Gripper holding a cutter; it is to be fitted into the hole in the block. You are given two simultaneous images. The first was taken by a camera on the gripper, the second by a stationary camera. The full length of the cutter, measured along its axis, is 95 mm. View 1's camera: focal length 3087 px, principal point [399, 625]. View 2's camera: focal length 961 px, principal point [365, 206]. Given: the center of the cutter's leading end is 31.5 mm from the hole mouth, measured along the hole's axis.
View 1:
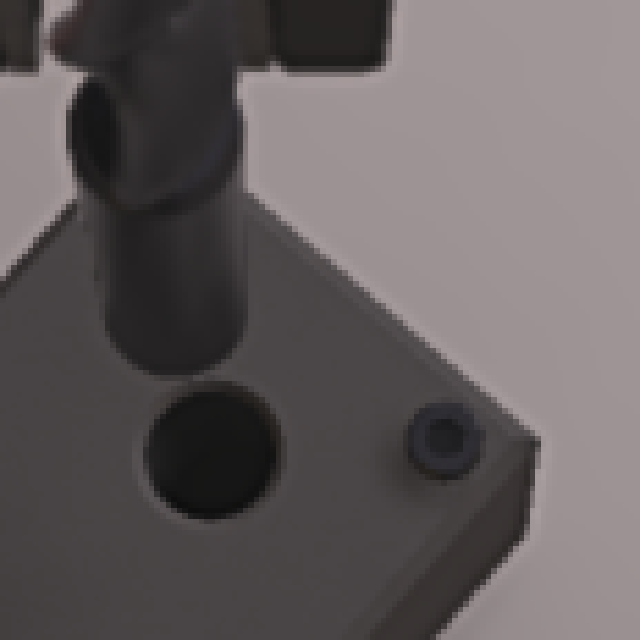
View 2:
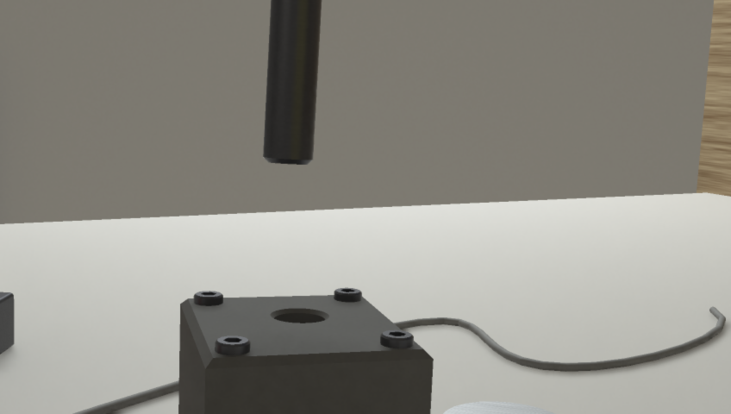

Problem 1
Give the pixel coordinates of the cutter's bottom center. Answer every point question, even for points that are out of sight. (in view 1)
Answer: [176, 310]
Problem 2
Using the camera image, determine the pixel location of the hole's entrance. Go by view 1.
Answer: [209, 453]
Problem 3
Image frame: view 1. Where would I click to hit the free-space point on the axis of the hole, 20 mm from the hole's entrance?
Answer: [187, 404]
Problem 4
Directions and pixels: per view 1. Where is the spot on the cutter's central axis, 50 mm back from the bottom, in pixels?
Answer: [149, 85]
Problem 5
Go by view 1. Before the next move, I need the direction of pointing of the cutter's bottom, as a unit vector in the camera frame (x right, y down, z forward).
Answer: [-0.04, 0.15, 0.99]
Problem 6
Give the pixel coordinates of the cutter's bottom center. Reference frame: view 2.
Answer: [287, 163]
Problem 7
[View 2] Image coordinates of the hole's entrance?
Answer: [299, 315]
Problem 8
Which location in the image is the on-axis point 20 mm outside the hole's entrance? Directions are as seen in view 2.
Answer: [303, 220]
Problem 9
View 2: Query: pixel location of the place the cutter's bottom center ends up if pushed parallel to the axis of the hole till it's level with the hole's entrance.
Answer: [283, 311]
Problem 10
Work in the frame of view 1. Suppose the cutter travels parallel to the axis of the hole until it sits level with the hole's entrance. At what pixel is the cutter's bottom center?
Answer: [211, 399]
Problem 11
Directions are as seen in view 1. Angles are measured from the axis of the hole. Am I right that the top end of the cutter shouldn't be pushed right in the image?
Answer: Yes
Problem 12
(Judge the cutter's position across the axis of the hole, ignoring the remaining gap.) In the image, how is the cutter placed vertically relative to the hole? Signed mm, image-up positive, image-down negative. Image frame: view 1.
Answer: +4.5 mm
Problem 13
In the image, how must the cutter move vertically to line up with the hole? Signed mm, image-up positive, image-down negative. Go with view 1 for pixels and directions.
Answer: -4.5 mm
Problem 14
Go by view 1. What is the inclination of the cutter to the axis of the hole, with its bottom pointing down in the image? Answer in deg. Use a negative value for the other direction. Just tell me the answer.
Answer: 1
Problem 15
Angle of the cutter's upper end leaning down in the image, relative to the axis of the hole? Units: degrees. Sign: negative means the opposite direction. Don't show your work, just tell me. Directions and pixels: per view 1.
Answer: -1
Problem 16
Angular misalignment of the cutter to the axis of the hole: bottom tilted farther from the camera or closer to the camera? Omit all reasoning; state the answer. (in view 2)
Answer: Closer
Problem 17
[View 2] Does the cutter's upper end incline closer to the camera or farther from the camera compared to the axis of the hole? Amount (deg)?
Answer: Farther, 4°
